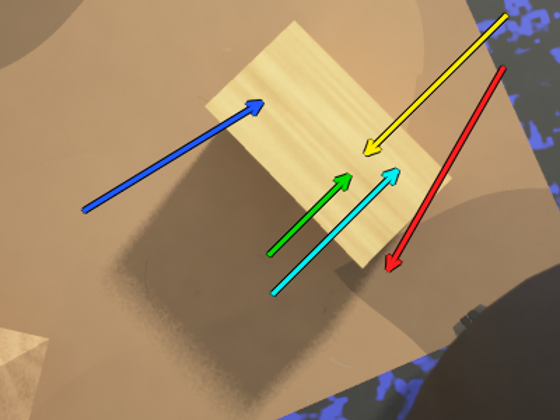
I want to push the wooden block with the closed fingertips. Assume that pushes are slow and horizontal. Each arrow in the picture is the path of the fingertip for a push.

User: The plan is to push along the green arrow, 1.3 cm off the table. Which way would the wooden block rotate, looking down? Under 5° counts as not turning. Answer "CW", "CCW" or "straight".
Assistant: CCW
